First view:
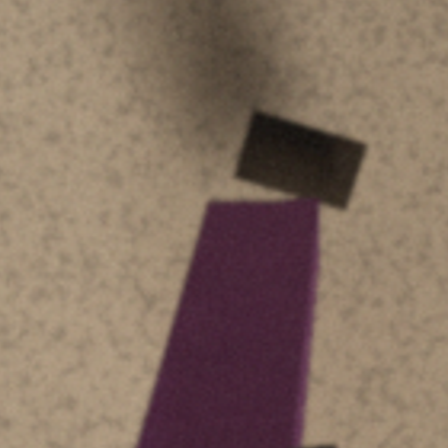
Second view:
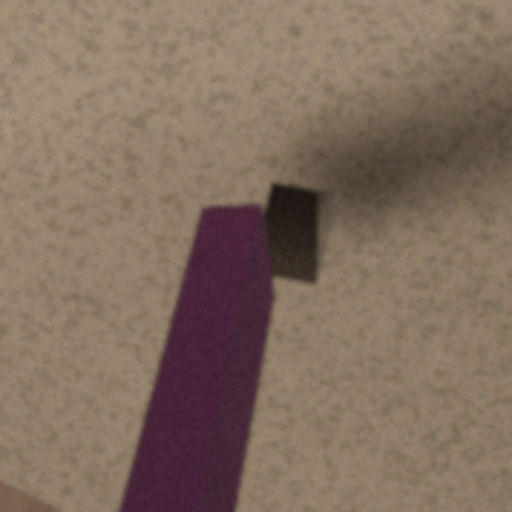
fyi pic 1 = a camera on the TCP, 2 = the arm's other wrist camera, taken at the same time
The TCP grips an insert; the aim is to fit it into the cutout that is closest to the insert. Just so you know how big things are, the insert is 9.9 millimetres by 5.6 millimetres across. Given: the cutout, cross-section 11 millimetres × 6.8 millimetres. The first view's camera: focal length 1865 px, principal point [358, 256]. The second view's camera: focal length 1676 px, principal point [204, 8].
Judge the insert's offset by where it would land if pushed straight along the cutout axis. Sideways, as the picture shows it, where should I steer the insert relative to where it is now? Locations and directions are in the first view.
Further right

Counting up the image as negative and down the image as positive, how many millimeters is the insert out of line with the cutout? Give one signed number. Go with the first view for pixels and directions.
+4.7 mm

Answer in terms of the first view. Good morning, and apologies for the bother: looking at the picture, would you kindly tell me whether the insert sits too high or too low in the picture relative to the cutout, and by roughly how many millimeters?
Too low, by 4.7 mm

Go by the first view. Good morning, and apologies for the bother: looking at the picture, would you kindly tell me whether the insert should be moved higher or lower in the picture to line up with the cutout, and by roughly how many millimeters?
Higher, by 4.7 mm

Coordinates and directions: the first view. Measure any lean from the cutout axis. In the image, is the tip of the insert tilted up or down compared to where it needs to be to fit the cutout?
up

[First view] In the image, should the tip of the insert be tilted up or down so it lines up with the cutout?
down

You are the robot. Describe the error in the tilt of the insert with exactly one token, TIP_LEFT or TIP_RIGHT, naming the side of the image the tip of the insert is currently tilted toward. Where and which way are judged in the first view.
TIP_RIGHT

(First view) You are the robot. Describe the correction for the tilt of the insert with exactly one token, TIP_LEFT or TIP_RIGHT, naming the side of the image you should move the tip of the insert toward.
TIP_LEFT

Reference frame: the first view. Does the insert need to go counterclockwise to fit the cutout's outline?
No

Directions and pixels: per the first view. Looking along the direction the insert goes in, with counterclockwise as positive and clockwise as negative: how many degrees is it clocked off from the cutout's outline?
18.6°

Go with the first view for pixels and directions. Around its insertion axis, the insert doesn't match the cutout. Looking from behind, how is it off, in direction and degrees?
Counter-clockwise by 18.6°
